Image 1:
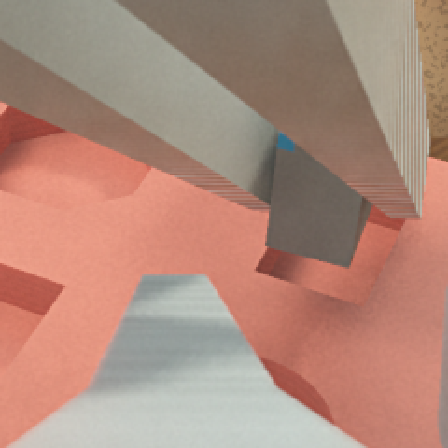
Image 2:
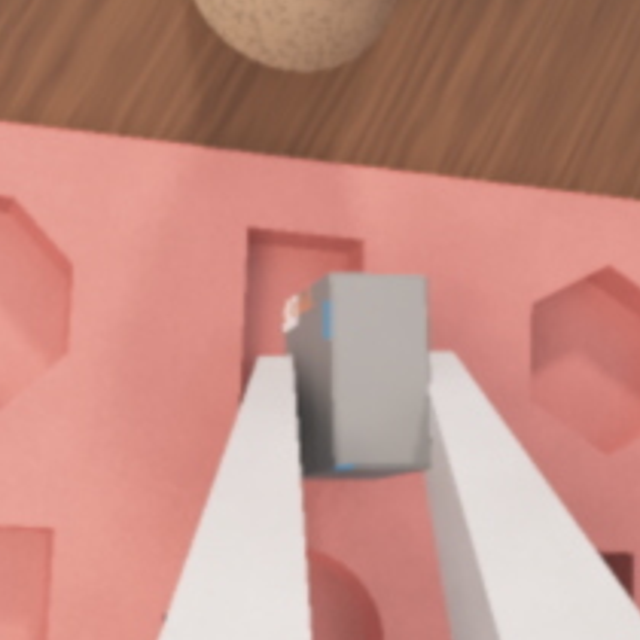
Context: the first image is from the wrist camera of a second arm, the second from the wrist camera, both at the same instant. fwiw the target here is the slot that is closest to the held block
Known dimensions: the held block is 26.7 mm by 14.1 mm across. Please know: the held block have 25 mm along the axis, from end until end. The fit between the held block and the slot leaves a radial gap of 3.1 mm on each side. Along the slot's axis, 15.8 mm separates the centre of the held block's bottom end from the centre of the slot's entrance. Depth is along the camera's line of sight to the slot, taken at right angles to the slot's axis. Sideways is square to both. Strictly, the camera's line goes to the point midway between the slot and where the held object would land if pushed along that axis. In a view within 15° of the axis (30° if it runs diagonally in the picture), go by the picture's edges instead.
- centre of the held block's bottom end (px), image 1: [327, 208]
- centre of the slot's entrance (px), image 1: [338, 232]
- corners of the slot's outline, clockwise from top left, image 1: [314, 165], [417, 195], [363, 306], [254, 270]
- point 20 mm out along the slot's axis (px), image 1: [353, 146]
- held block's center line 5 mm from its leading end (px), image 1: [330, 186]
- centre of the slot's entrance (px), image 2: [303, 330]
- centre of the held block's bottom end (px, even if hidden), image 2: [329, 392]
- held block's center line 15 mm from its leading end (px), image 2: [359, 379]
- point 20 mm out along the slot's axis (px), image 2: [339, 305]
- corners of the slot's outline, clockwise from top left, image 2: [247, 226], [364, 239], [358, 434], [238, 424]
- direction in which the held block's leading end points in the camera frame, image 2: [-0.25, 0.10, 0.96]
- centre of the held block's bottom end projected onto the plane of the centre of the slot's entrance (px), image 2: [300, 406]
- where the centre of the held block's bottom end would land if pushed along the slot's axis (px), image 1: [315, 275]

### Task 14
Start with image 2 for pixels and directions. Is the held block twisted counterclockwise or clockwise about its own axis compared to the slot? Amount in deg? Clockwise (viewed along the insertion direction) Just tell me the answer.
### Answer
counterclockwise, 4.1°

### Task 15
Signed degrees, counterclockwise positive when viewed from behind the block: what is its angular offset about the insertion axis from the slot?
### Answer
+4.1

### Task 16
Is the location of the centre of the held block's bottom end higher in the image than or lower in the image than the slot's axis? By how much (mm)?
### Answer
lower, 10.6 mm

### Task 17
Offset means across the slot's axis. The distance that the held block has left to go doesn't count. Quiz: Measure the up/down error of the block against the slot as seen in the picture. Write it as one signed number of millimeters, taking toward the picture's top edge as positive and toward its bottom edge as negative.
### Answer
-10.6 mm

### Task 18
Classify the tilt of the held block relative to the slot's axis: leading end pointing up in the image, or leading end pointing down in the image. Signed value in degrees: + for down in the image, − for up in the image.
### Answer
-1.1

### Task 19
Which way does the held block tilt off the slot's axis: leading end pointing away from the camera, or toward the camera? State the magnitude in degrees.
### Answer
away, 0.7°

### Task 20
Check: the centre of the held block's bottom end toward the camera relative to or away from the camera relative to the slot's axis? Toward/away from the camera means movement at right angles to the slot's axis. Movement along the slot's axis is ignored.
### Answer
toward

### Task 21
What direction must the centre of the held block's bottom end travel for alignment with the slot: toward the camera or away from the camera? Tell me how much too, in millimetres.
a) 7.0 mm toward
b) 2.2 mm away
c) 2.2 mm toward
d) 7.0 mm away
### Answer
d

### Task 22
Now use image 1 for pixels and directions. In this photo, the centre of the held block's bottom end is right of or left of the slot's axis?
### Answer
left
